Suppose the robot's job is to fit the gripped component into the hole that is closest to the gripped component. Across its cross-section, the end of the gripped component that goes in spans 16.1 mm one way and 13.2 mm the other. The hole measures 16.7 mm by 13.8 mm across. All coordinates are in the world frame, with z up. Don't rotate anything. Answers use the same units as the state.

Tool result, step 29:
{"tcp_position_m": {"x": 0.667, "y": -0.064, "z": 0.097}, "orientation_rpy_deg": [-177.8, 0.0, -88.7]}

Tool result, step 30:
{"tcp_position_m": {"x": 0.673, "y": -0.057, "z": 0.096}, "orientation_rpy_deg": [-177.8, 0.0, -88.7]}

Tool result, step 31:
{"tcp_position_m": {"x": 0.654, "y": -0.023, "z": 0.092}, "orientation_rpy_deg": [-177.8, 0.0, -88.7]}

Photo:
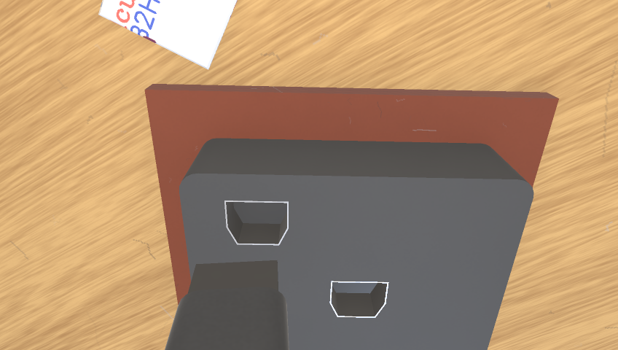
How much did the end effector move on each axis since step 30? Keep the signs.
{"x": -0.019, "y": 0.034, "z": -0.004}
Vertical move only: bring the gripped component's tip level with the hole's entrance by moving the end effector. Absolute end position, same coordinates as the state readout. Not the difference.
{"x": 0.654, "y": -0.023, "z": 0.061}
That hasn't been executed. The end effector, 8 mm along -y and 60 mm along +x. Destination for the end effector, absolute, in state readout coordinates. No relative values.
{"x": 0.714, "y": -0.031, "z": 0.092}
